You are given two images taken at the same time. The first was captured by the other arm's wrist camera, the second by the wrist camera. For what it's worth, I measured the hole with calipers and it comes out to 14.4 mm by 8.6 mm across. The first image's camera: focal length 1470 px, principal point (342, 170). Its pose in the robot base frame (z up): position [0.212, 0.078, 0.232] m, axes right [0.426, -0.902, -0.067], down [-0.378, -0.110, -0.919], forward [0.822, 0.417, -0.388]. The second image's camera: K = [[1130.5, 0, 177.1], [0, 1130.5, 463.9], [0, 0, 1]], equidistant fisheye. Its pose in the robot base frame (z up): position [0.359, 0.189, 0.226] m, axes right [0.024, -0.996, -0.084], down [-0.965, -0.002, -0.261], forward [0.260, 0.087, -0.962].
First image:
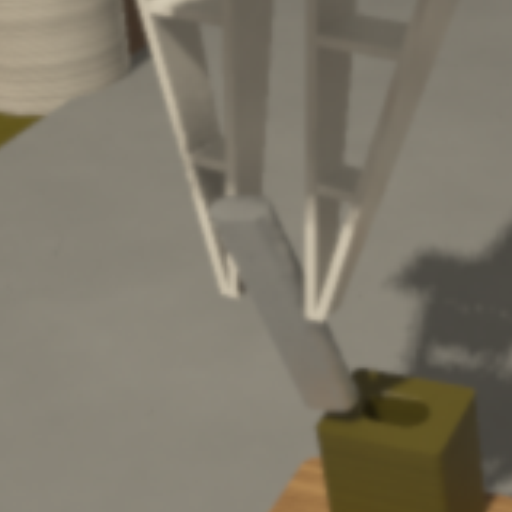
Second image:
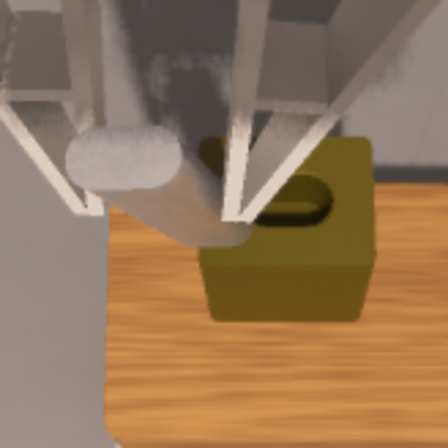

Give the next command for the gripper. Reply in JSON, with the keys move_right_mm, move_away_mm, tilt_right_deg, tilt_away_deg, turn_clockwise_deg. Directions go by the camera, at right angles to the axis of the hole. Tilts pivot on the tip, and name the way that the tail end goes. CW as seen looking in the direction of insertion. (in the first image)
{"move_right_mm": 12.6, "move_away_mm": -0.2, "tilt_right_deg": 12, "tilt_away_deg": 7, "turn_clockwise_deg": -2}
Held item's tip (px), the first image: (330, 397)
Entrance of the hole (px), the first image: (395, 409)
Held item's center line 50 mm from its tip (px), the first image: (243, 215)
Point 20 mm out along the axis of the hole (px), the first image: (385, 328)
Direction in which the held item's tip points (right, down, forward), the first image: [0.31, 0.75, 0.58]
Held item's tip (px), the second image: (211, 224)
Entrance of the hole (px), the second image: (286, 199)
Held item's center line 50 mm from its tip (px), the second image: (127, 160)
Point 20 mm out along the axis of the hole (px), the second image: (286, 146)
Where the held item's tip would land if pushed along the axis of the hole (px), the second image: (213, 235)
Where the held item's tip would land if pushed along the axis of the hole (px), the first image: (333, 417)
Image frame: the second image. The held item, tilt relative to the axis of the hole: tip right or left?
Right
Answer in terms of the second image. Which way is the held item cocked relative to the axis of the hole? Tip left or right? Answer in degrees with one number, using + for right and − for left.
8
